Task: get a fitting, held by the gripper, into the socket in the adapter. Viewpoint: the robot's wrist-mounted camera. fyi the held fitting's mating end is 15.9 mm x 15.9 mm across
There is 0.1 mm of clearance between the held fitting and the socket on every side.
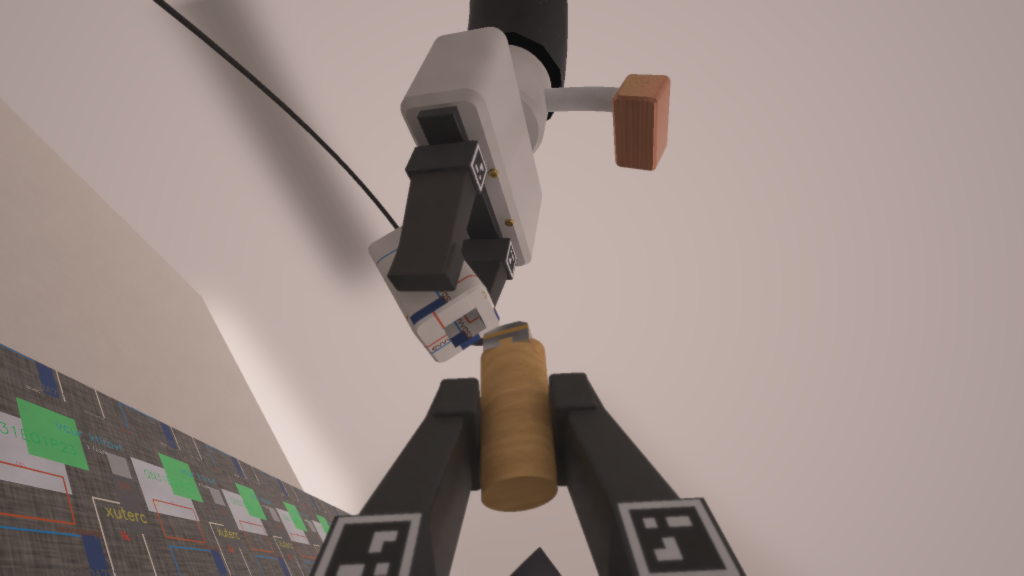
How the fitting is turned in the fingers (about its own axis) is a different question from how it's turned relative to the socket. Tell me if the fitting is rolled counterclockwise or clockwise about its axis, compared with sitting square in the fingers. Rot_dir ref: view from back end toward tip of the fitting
Counterclockwise
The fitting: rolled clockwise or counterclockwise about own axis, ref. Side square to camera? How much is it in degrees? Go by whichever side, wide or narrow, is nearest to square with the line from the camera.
Counterclockwise, 15°
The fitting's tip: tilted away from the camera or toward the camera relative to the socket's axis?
Away
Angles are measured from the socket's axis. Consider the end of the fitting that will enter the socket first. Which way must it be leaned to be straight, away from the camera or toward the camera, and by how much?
Toward the camera, 24°
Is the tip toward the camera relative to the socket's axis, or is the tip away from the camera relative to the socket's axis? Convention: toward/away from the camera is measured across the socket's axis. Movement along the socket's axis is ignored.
Toward
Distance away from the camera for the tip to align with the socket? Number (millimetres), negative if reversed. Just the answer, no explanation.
+13.4
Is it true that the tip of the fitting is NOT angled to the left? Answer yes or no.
yes
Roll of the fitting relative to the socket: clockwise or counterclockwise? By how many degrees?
Clockwise, 2°
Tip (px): (511, 332)
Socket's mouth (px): (465, 328)
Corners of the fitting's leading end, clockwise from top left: (497, 326), (518, 320), (524, 337), (504, 342)
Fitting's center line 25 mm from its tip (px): (513, 379)
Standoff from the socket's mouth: 24.2 mm
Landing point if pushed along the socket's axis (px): (481, 292)
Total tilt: 31°
